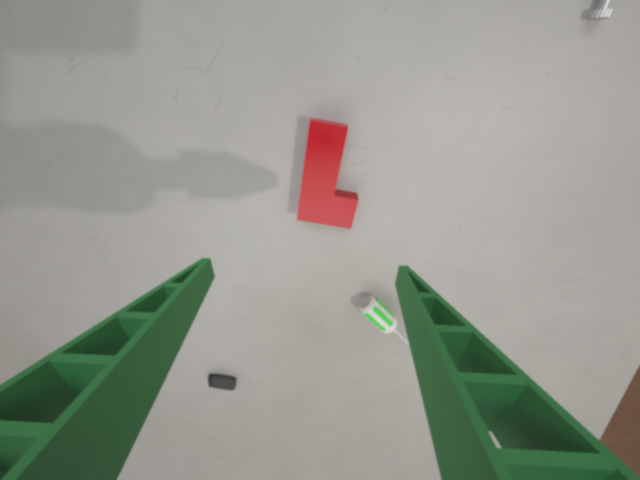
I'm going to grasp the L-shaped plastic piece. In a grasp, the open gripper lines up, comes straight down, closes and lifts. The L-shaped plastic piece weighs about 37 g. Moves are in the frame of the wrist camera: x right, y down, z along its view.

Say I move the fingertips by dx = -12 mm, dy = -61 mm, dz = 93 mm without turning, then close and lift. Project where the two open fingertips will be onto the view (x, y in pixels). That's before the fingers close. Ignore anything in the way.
[245, 179] and [347, 182]

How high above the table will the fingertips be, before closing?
8 mm

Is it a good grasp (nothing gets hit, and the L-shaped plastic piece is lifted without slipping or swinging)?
Yes

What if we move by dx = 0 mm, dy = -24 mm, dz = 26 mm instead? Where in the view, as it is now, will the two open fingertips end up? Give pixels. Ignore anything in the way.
[231, 220] and [382, 225]

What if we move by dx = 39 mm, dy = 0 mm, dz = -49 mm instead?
[285, 287] and [605, 300]
